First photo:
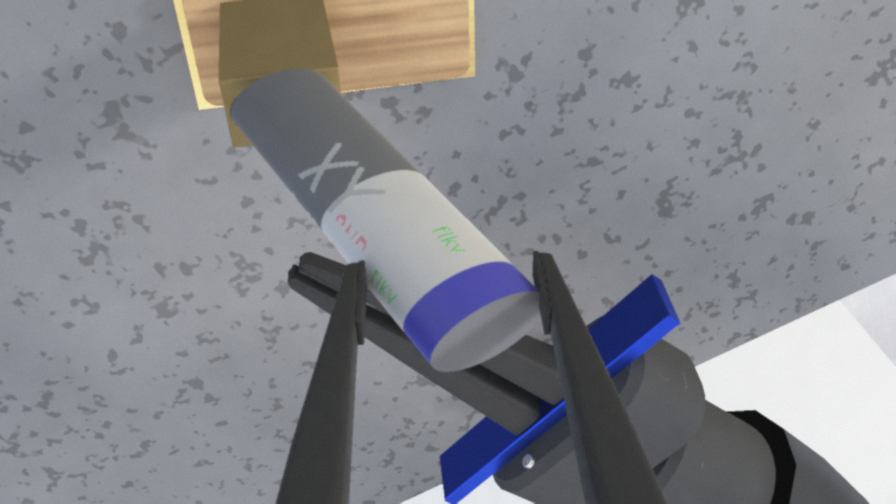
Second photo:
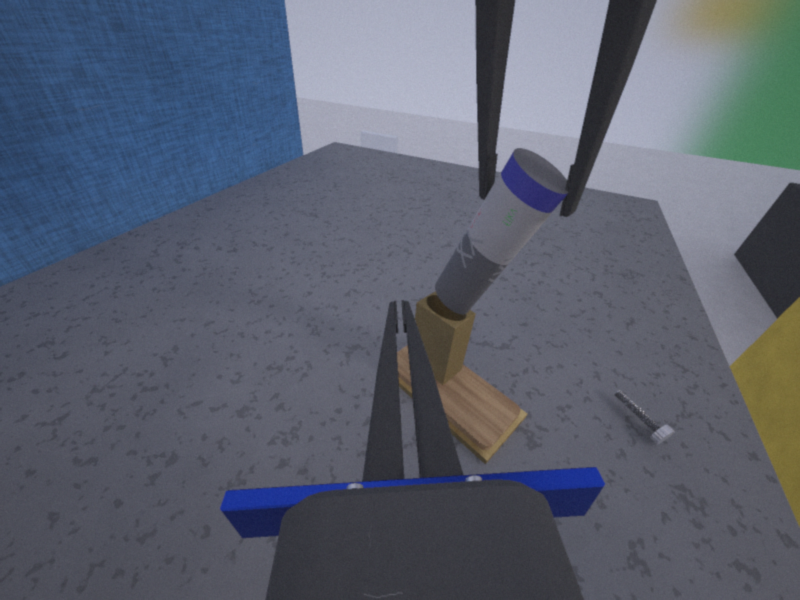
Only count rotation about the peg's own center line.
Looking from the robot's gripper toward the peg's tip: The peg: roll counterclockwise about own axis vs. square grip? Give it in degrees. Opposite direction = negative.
-2

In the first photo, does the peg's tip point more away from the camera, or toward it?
away

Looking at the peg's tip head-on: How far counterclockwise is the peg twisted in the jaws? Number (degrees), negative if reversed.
2

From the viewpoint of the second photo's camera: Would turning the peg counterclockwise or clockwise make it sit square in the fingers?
counterclockwise

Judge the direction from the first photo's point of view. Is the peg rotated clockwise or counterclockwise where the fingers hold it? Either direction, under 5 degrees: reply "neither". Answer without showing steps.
neither
